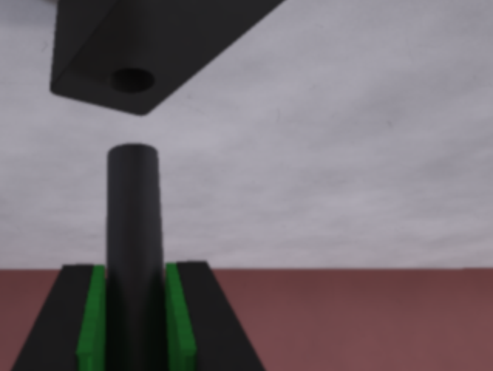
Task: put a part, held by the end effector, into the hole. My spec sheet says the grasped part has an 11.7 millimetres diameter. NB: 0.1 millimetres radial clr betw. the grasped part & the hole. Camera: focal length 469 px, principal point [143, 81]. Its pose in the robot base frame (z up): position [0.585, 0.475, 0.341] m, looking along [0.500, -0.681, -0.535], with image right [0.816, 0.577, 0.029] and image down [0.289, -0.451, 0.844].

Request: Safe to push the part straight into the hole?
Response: Yes. It's lined up and straight, so slide it straight in.

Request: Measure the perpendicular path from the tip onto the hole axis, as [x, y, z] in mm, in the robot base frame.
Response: [0.0, 0.0, 0.0]

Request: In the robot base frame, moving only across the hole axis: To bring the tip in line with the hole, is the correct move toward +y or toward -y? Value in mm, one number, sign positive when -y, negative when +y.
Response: 0

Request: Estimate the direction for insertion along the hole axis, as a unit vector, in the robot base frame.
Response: [0.00, 0.00, -1.00]

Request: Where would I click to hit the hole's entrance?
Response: [131, 81]

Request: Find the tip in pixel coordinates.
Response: [132, 153]

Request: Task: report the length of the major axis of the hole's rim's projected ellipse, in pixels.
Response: 48 px

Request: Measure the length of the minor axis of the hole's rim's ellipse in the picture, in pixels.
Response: 25 px

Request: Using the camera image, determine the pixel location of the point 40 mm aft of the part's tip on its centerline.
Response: [136, 358]

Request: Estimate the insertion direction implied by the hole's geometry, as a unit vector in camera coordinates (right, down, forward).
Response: [-0.03, -0.84, 0.53]

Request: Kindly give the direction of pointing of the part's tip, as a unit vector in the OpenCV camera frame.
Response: [-0.03, -0.84, 0.54]

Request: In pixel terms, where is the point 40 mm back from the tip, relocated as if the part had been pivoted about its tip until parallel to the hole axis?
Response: [136, 358]

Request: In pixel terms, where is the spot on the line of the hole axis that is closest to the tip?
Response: [132, 153]

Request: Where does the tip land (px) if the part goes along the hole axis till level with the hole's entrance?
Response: [131, 81]
